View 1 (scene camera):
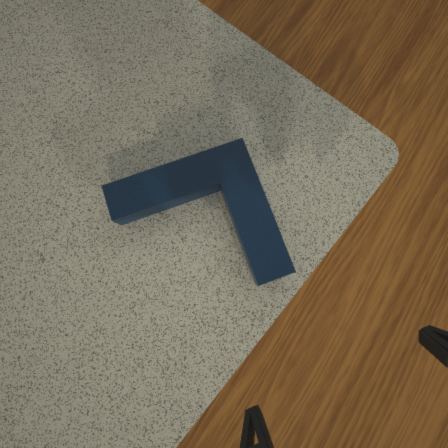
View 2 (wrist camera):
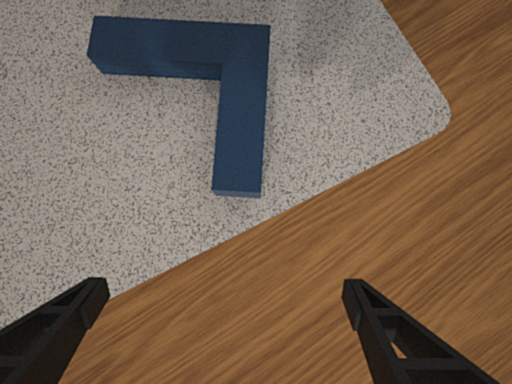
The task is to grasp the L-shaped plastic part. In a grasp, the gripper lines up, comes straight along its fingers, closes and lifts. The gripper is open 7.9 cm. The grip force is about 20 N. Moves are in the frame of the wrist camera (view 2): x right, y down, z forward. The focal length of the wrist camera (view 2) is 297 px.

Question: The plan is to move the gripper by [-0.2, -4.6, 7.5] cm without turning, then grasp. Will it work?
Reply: Yes

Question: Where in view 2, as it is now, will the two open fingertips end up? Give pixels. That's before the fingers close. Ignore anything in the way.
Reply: [168, 167] and [302, 168]
